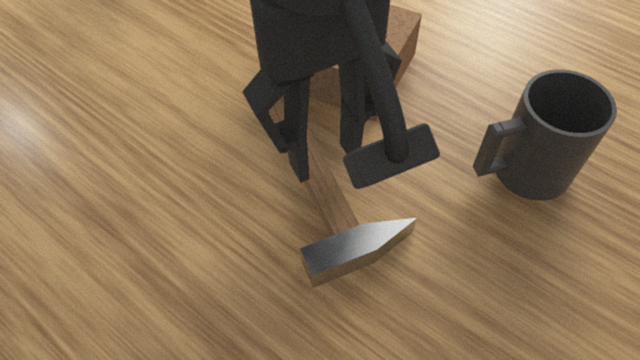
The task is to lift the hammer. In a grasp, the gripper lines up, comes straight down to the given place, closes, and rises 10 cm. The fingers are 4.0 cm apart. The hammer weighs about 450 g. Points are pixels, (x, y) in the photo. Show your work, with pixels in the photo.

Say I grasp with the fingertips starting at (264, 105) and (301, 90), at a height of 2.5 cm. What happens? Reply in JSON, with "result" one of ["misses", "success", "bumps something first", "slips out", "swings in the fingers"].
Way in: clear.
Between the pads: nothing. They close 0.6 cm short of it.
Answer: {"result": "misses"}
